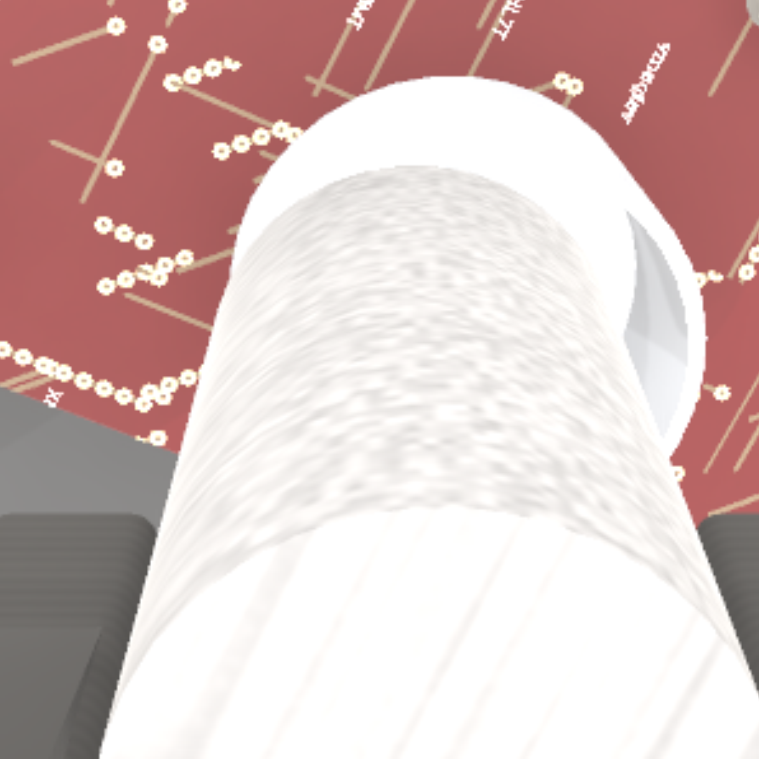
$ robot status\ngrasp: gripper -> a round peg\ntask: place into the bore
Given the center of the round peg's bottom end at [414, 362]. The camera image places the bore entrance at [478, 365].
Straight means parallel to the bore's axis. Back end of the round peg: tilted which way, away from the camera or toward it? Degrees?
Toward the camera, 8°

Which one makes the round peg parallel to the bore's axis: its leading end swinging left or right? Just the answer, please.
Left

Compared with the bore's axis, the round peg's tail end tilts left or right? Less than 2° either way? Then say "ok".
Left

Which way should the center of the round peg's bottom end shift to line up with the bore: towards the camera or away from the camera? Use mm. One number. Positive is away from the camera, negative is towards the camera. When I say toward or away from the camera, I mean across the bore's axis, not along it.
3

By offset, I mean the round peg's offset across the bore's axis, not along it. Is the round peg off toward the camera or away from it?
toward
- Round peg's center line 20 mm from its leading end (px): [420, 480]
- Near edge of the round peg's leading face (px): [346, 176]
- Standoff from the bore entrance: 2 mm
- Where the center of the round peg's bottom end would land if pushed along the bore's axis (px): [409, 348]
